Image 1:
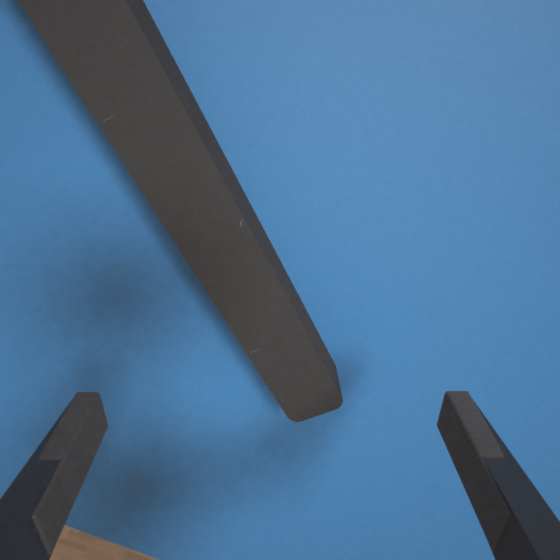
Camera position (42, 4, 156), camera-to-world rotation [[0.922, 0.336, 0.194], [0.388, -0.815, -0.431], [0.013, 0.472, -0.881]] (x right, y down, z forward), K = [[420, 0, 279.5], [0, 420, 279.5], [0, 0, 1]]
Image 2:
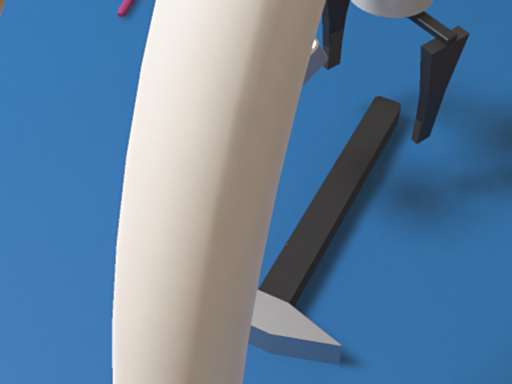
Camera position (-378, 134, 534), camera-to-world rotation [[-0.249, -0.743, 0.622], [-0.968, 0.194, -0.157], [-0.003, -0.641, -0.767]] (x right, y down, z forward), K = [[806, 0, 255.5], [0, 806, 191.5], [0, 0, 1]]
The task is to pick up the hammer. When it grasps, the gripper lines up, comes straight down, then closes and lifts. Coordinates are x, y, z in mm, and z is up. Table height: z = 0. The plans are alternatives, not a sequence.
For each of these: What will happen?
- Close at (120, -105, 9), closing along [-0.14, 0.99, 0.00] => It slips out as the fingers close.
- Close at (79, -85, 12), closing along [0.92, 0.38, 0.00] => It swings in the fingers, since they grip too far from its center of mass.
